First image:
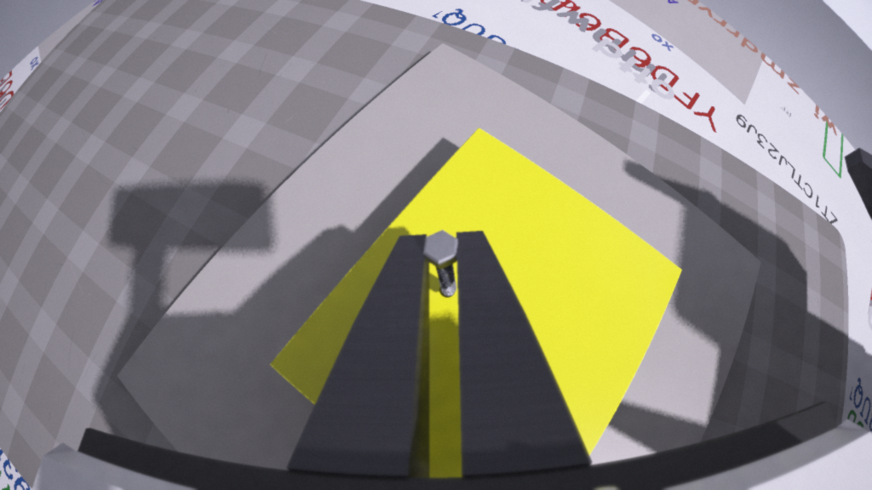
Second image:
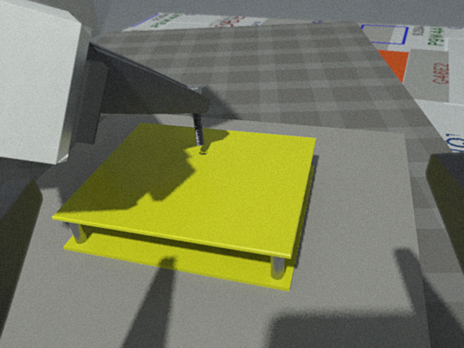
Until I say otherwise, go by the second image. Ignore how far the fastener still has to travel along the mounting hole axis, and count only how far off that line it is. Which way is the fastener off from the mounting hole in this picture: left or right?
left
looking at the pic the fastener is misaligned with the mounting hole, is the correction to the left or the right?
to the right
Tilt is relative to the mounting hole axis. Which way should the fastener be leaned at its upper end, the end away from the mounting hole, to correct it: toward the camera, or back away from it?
Toward the camera
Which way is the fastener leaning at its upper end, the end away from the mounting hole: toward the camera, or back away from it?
Back away from it
